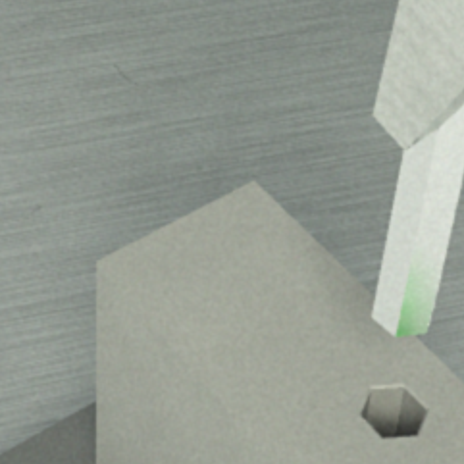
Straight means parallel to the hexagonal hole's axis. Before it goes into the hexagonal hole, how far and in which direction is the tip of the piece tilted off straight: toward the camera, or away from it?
2° toward the camera
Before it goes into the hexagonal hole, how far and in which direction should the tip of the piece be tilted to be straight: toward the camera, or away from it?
2° away from the camera
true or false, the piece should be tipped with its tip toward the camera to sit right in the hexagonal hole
false
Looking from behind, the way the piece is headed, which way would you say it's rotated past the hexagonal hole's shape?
Counterclockwise.
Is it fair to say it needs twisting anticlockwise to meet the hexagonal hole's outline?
No
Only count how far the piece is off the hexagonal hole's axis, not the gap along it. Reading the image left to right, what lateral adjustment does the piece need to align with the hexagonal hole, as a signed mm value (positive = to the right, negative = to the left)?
+1.0 mm
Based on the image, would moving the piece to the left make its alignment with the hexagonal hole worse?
Yes
